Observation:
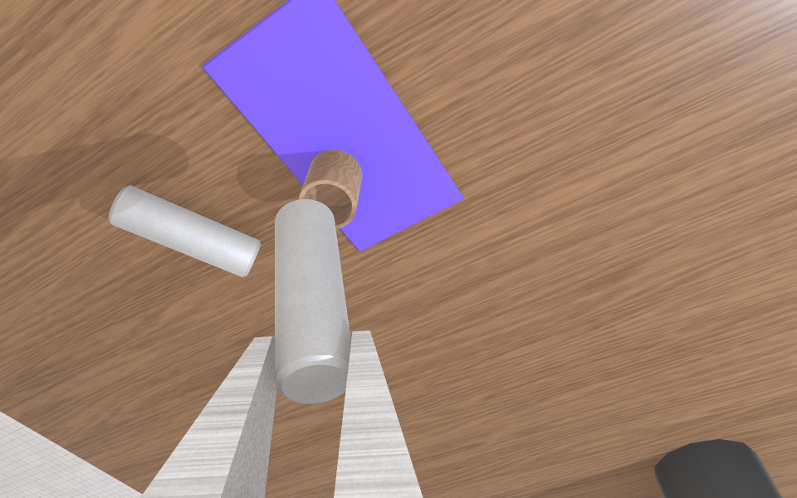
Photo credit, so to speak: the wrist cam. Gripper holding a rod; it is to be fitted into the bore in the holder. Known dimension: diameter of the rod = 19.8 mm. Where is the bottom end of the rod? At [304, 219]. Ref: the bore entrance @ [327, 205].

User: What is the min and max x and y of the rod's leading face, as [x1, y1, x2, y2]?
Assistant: [279, 200, 329, 238]

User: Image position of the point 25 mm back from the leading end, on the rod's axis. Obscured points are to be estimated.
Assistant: [308, 271]

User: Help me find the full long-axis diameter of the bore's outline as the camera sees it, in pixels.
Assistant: 50 px

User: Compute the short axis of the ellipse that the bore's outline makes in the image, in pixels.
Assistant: 41 px

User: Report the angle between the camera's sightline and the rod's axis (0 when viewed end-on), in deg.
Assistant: 39 degrees

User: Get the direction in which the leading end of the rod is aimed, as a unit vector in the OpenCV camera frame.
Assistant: [-0.18, -0.66, 0.73]

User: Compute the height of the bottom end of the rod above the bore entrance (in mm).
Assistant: 32 mm

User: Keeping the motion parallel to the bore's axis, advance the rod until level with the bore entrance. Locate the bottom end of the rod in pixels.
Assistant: [319, 173]

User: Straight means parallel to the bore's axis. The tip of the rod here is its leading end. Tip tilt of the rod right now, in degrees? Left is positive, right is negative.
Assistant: +13°

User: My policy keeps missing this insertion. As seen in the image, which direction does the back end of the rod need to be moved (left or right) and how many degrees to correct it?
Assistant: Left, 13 degrees

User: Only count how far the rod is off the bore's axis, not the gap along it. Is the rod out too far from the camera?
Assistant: No

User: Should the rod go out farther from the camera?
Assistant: Yes

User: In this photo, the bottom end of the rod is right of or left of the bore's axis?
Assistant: Left

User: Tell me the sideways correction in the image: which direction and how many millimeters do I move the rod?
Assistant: Right, 7 mm
